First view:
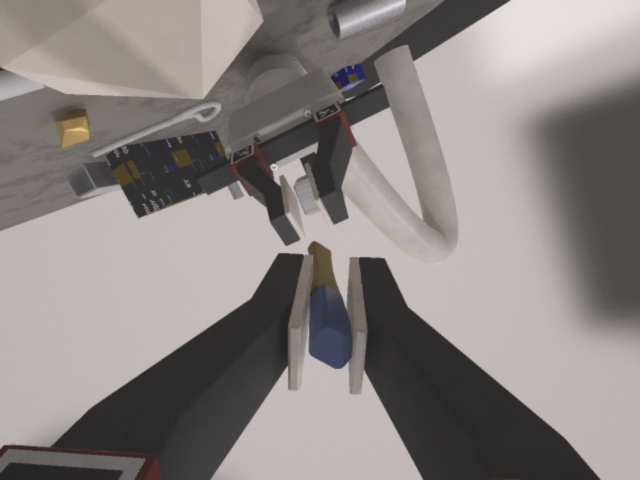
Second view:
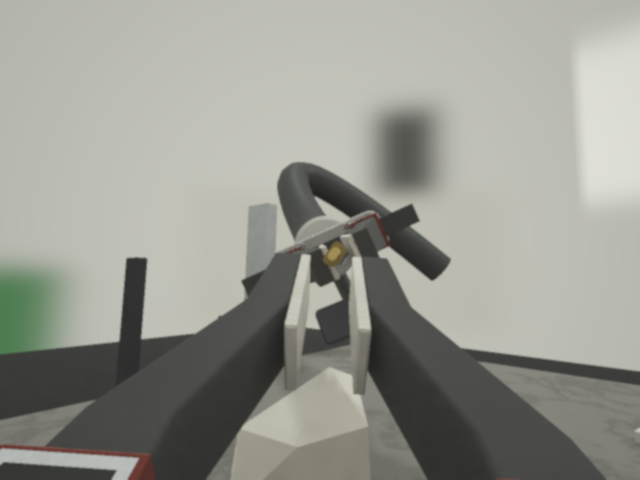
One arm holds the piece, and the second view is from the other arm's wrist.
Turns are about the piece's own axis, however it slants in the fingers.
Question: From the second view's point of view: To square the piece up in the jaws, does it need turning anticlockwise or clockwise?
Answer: Clockwise
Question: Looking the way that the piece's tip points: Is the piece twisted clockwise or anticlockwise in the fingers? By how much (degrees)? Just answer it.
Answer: Clockwise, 31 deg
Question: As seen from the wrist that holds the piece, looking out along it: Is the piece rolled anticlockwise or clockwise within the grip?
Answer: Clockwise
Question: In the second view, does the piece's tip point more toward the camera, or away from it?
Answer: Toward
